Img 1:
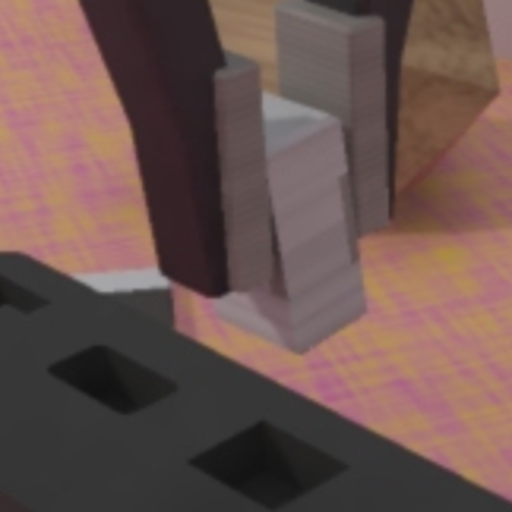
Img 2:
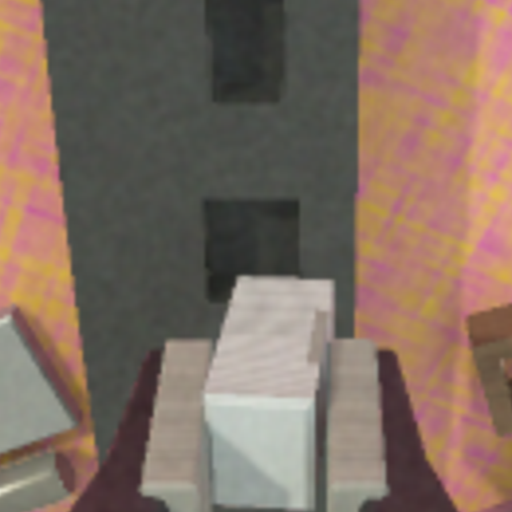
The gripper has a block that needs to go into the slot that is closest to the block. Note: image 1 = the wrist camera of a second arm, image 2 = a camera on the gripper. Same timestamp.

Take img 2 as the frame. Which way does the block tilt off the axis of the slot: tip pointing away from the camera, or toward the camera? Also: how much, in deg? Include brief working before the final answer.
If it were straight, the block would be seen about 33° from end-on
It's seen about 31° from end-on
Its rear end leans 33 - 31 = 2° toward the camera, so its tip points away from the camera
Answer: away, 2°
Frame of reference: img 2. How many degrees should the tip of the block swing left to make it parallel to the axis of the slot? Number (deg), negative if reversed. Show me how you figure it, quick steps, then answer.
Tip at (287, 327)
20 mm back along its center line: (266, 422)
If it were straight, that would be at (284, 428)
The difference has a component of 17.7 px left
At about 9.41 px/mm, that's 17.7 / 9.41 = 1.9 mm
Its rear end leans asin(1.9 / 20) = 5° that way, so its tip points right
Answer: 5
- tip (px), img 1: (292, 320)
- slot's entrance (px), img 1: (268, 464)
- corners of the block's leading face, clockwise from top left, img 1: (226, 322), (285, 287), (359, 318), (299, 356)
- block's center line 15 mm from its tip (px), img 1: (273, 208)
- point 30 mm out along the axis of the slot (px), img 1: (251, 243)
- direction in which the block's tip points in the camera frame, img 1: [0.08, 0.83, 0.56]
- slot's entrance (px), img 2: (252, 251)
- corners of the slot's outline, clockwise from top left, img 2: (201, 199), (299, 198), (300, 302), (207, 302)
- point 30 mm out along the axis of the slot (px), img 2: (241, 382)
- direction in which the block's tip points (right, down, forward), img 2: [0.09, -0.57, 0.82]
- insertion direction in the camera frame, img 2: [0.00, -0.60, 0.80]
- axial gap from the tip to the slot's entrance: 18.1 mm
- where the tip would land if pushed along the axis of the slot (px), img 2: (289, 254)
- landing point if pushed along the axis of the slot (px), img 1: (300, 448)
